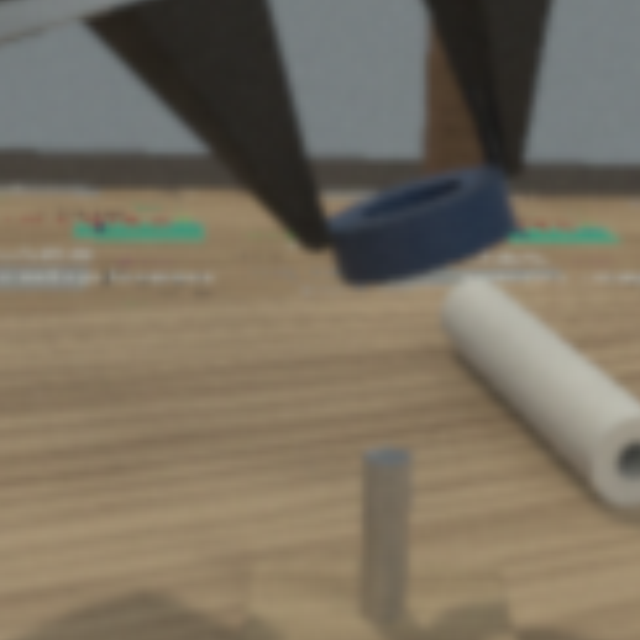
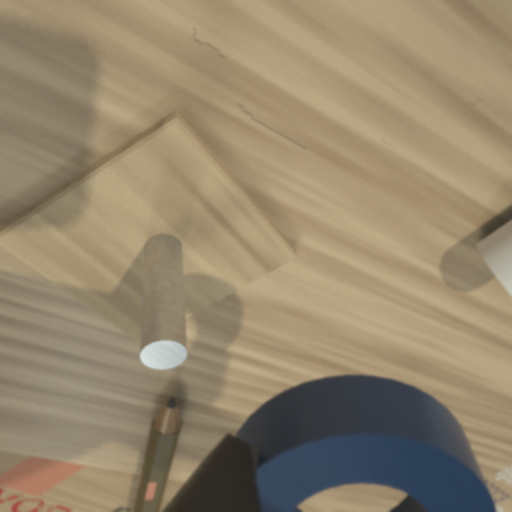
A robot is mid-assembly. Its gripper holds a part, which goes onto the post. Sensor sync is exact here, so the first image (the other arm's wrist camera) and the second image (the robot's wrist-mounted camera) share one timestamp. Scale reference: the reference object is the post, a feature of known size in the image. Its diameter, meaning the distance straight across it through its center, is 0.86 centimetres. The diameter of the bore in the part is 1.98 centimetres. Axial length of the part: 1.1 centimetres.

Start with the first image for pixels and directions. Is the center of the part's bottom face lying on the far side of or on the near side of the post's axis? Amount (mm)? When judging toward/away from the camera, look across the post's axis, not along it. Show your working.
The first image: leading end at [429, 253], post at [387, 456]
The second image: leading end at [348, 472], post at [163, 355]
Let g be the gap along the axis, d the offset away from the first image's camera, and s the offset to the right in the first image
s ≈ 6.2 mm
In the first image it looks 37.9 mm out along the axis: 0.94 g + 0.34 d = 37.9
In the second image it looks 25.8 mm across the axis (right is positive): 0.82 d + 0.58 s = 25.8
Solving: g = 30.5 mm, d = 27.1 mm
So: Far side, 27.1 mm
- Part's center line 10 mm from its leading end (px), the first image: [413, 202]
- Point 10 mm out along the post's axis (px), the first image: [389, 401]
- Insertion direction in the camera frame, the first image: [-0.07, 0.96, 0.28]
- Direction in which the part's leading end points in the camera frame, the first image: [0.27, 0.92, 0.30]
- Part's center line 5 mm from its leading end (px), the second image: [352, 502]
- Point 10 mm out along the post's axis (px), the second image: [164, 402]
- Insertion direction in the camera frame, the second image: [-0.16, -0.62, 0.77]
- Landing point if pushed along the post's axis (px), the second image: [305, 311]
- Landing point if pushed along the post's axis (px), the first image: [423, 409]
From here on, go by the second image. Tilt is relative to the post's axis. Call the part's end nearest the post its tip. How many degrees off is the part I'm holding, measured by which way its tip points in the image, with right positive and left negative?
8°
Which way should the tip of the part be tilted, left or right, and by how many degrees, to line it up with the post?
Left, 8 degrees
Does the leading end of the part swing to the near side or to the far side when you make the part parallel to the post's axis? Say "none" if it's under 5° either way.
Near side
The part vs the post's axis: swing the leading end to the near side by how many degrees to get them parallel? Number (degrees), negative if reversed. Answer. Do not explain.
18
